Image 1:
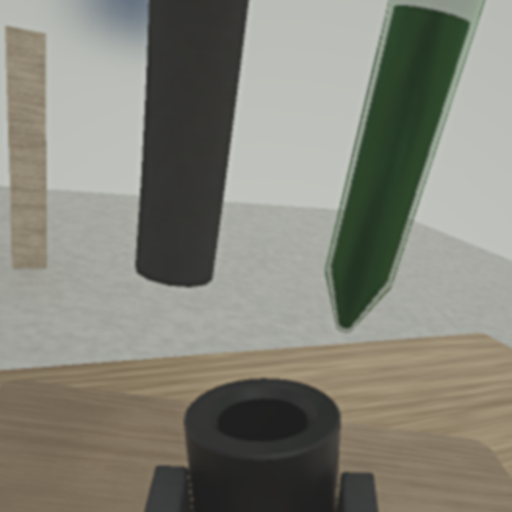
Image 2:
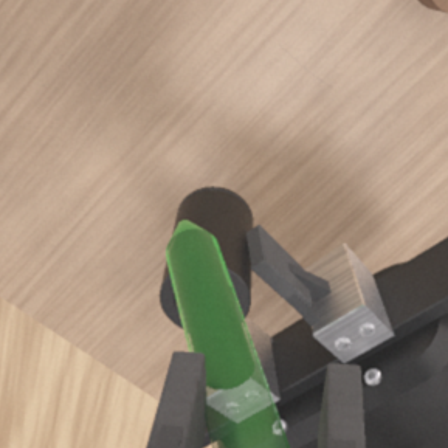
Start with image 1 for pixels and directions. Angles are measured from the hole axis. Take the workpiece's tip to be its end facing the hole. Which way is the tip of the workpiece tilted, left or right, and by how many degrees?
Left, 10 degrees

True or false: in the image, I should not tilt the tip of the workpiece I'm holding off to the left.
True

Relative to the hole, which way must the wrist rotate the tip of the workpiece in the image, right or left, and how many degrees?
Right, 10 degrees

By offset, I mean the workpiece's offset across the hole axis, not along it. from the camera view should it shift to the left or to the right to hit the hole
to the left

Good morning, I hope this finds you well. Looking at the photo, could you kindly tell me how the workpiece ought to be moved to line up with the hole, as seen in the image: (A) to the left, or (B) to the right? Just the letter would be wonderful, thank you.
A

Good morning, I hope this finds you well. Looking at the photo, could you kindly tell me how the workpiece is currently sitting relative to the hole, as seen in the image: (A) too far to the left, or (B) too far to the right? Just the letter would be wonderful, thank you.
B

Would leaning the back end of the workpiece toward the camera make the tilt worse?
Yes

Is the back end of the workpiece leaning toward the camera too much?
Yes

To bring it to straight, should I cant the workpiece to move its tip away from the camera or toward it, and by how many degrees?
Tip toward the camera, 11°

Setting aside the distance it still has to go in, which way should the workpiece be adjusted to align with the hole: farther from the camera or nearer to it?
Nearer

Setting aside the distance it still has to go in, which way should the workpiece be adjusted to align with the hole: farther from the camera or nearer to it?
Nearer

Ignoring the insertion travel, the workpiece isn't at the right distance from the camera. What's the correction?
Bring it closer to the camera.
